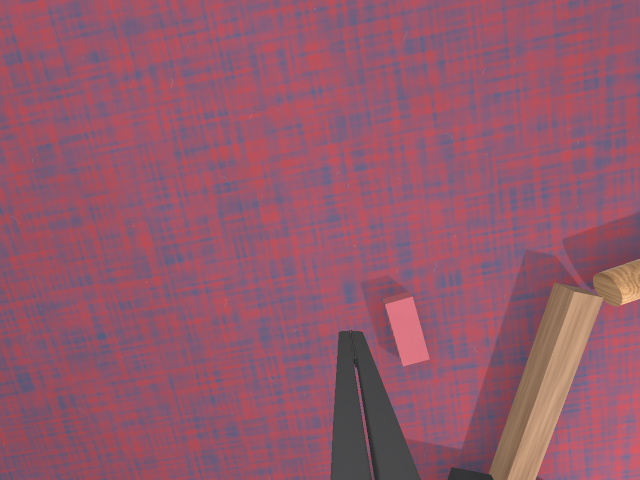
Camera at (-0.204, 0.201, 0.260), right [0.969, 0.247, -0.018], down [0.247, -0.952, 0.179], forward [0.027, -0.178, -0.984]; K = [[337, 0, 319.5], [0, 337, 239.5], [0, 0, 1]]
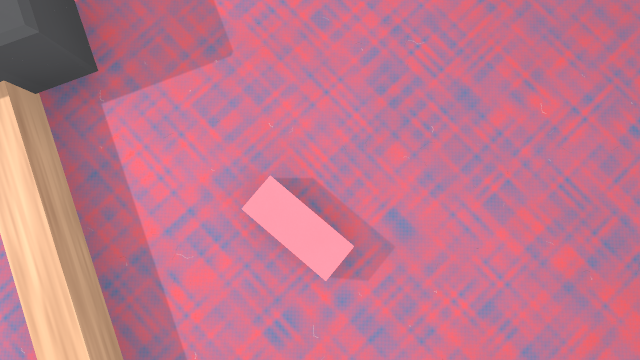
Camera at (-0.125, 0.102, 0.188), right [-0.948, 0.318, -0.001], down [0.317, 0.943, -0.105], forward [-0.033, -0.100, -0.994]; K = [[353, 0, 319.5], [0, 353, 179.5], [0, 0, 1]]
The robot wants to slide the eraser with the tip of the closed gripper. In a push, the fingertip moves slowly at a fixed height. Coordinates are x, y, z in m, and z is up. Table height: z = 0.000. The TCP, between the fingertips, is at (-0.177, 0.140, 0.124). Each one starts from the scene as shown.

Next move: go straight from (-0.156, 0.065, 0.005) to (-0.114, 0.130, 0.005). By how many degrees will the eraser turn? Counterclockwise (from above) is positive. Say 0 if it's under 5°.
-42

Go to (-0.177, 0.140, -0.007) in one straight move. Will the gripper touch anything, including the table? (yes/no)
yes

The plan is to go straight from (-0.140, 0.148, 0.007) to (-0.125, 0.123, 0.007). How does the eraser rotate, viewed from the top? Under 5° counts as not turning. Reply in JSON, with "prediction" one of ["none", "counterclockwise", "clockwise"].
{"prediction": "none"}
